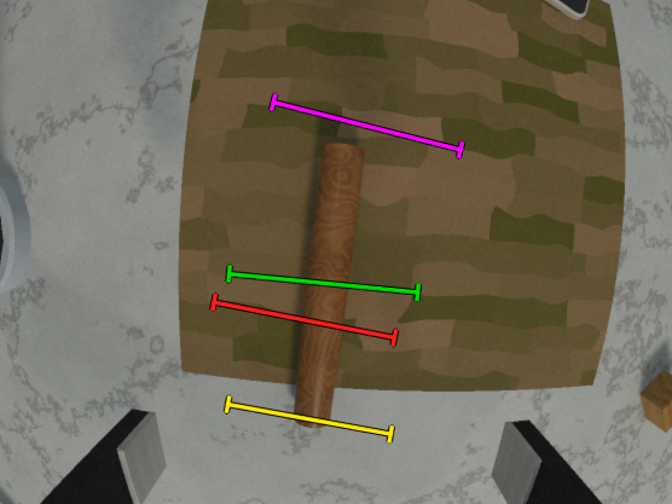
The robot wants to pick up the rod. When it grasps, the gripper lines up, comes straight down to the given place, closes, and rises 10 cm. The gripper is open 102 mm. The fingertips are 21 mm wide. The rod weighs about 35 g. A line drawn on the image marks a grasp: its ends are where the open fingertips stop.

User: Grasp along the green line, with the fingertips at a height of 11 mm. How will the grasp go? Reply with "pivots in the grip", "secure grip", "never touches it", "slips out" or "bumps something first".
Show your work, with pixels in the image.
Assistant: Open fingertips: [229, 273] and [417, 292]
Way in: clear.
The fingers overlap it by 11 mm from their tips.
Width at the pads: 20 mm
Once gripped, the pads press on it about 5° from head-on.
Weight: about 35 g
Center of mass: [326, 293], 5 mm horizontally from the middle of where it's gripped
The pads can hold that.
Answer: secure grip
